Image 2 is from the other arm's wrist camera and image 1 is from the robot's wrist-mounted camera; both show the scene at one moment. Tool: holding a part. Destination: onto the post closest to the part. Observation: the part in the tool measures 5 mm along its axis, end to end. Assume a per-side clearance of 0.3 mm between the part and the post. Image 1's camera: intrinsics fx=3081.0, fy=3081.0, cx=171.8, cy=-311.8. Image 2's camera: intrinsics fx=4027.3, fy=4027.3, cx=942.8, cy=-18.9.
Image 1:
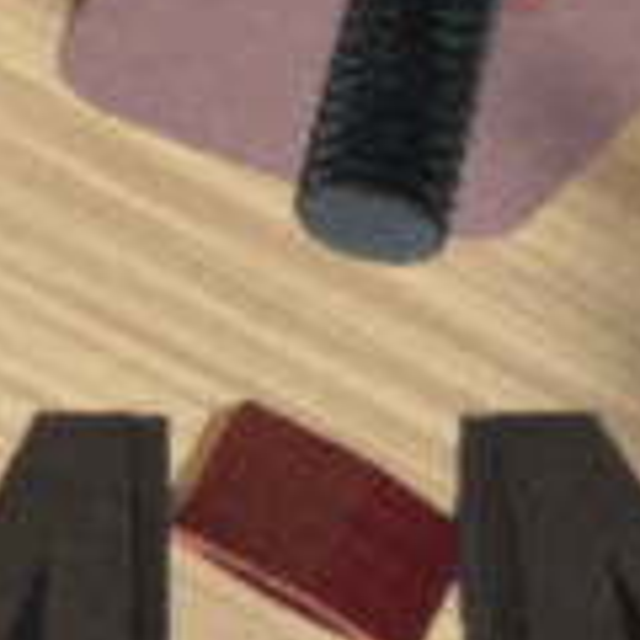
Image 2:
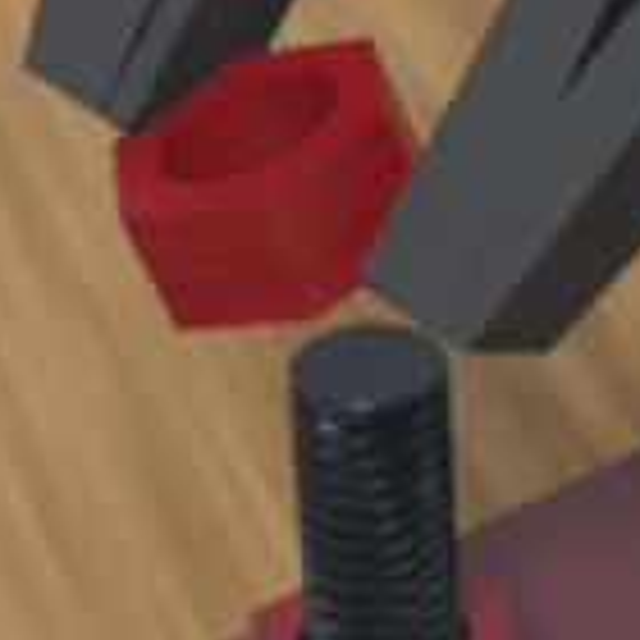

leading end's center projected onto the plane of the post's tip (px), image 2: (316, 422)
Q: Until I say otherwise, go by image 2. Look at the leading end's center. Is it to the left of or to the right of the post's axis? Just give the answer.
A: left
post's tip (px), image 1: (368, 229)
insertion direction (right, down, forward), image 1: [0.26, -0.79, 0.55]
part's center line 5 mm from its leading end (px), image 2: (248, 128)
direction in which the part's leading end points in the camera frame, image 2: [0.32, 0.82, 0.47]
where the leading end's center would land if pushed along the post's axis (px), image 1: (389, 283)
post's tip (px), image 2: (368, 361)
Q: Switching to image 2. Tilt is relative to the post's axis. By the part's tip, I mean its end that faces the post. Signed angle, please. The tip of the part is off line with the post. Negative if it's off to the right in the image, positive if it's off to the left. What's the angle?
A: -19.6°
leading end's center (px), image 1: (345, 465)
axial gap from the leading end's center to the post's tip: 7.3 mm
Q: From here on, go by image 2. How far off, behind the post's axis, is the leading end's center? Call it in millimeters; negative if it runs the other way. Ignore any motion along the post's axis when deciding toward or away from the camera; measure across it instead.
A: -3.8
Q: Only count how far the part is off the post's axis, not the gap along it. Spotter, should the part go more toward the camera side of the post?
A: No
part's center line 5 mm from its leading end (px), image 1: (279, 592)
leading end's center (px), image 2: (305, 244)
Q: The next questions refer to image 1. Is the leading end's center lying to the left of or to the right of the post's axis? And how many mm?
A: right, 1.2 mm
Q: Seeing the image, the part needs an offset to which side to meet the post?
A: The left
